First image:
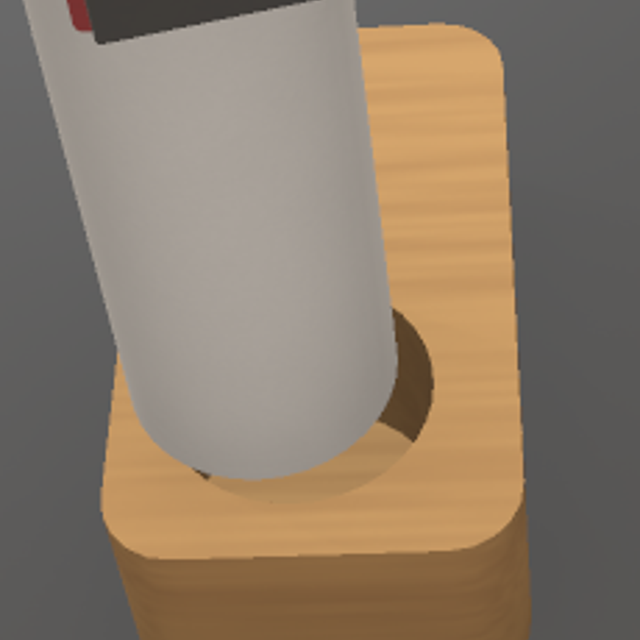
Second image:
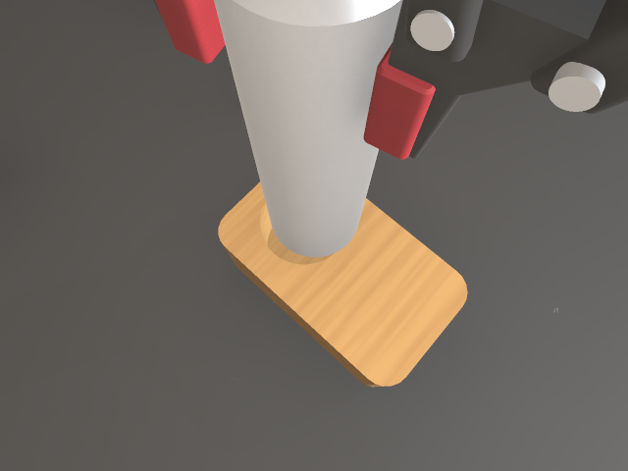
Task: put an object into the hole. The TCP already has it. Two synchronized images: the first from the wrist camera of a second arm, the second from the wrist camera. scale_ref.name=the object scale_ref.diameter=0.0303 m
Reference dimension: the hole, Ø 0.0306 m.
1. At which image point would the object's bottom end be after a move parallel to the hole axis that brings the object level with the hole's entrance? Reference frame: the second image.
[315, 216]
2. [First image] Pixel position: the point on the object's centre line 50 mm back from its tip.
[203, 63]
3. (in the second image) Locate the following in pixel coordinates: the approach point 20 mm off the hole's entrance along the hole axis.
[302, 197]
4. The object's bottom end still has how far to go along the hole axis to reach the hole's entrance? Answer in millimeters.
0.1 mm
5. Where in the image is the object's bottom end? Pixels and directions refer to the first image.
[264, 376]
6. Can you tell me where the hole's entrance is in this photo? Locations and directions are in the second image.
[304, 221]
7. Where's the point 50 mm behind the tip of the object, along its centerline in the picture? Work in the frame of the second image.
[315, 139]
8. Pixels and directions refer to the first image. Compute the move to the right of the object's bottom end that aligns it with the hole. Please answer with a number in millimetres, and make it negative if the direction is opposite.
+3.4
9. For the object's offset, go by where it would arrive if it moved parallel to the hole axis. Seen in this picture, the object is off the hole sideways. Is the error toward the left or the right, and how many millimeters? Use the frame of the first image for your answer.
Toward the left, 3.4 mm
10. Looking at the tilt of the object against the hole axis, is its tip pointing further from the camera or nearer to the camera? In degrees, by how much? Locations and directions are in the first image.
0°
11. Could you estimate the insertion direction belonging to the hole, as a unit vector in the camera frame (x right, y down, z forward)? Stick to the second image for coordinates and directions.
[0.00, 0.33, 0.94]
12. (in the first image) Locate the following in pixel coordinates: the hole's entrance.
[297, 387]
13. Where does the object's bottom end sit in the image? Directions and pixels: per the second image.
[315, 216]
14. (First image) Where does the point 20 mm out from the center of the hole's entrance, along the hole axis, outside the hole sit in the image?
[277, 273]
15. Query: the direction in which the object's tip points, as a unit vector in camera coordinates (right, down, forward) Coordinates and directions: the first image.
[0.11, 0.71, 0.70]
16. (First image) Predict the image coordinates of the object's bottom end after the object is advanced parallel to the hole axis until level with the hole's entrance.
[265, 377]
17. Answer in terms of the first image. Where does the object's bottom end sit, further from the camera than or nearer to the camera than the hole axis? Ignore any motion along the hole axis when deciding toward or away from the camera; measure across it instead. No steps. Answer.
further
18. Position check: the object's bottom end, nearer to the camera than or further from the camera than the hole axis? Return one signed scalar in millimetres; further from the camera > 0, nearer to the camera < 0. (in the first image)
+2.3
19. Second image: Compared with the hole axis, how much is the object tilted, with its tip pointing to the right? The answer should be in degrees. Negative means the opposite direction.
0
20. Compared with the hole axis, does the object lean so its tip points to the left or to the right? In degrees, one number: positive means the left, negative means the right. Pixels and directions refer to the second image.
0
